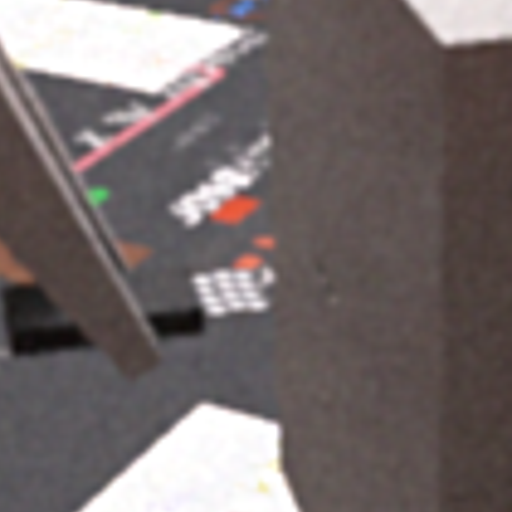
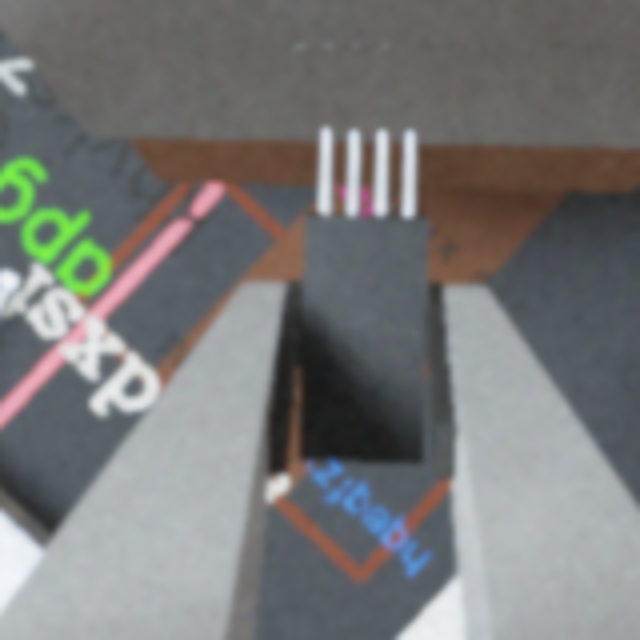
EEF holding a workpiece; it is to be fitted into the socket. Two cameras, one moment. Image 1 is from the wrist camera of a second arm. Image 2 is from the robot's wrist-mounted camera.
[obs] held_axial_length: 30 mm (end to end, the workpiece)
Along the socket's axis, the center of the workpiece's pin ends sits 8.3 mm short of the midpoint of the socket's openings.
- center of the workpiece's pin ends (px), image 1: (261, 290)
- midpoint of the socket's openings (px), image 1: (324, 280)
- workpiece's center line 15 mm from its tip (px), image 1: (134, 305)
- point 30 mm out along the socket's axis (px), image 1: (74, 312)
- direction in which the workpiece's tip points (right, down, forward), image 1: [0.98, -0.11, 0.14]
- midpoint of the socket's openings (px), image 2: (337, 45)
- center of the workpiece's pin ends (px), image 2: (369, 132)
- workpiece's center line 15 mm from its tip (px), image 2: (364, 296)
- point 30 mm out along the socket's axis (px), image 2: (331, 371)
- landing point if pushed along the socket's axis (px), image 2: (371, 42)
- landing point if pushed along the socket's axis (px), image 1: (330, 281)
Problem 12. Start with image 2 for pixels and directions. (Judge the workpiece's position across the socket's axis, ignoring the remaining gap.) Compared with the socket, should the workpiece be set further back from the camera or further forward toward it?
Further back
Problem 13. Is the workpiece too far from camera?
No
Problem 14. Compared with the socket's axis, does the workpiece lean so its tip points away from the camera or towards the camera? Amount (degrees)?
0 degrees
